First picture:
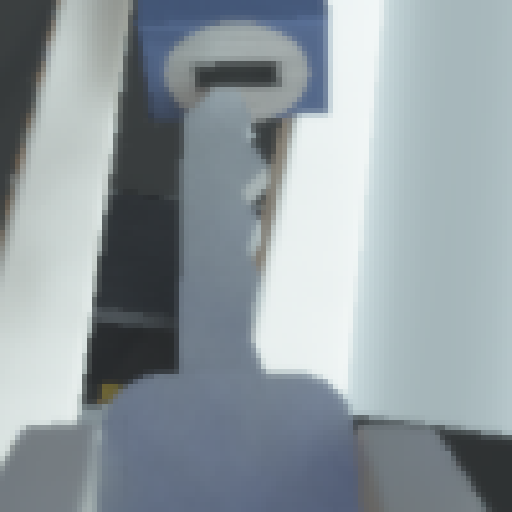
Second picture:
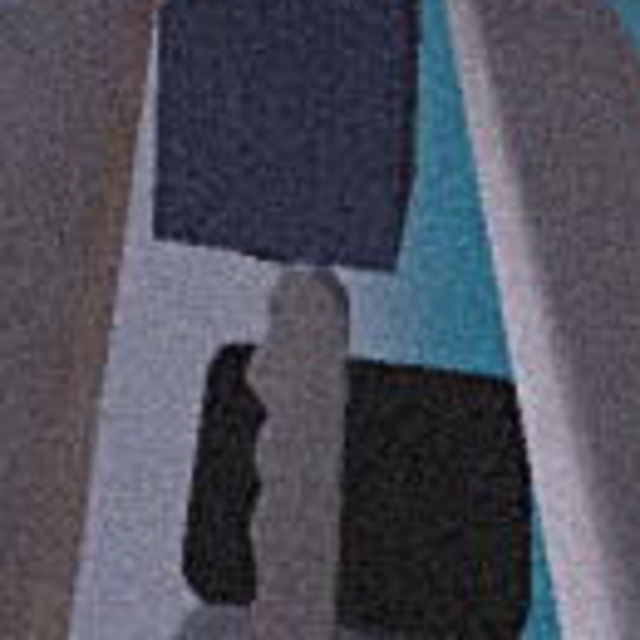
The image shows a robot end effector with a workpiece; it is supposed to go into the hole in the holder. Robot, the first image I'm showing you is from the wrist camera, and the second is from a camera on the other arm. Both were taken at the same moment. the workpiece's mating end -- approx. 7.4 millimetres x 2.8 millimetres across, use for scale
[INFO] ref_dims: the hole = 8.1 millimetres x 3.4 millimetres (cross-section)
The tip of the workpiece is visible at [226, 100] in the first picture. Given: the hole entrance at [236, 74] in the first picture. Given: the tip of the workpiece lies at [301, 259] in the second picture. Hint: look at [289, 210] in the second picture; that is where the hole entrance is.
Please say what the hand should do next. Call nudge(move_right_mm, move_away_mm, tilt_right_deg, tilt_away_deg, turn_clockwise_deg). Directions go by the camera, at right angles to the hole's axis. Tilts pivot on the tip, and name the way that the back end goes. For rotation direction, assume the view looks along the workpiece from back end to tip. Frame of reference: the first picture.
nudge(0.9, 0.9, -1, -1, -1)
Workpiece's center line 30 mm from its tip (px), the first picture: [228, 390]
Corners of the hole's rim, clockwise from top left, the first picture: [192, 63], [279, 59], [280, 85], [194, 88]
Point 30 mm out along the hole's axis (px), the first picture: [236, 348]
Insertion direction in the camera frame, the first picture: [0.02, -0.69, 0.73]
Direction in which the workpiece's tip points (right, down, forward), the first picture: [0.01, -0.69, 0.72]
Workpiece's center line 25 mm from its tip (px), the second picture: [286, 580]
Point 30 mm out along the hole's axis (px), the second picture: [276, 595]
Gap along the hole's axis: 4 mm
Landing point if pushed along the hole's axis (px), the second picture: [302, 205]
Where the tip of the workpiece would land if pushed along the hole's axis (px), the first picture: [226, 67]
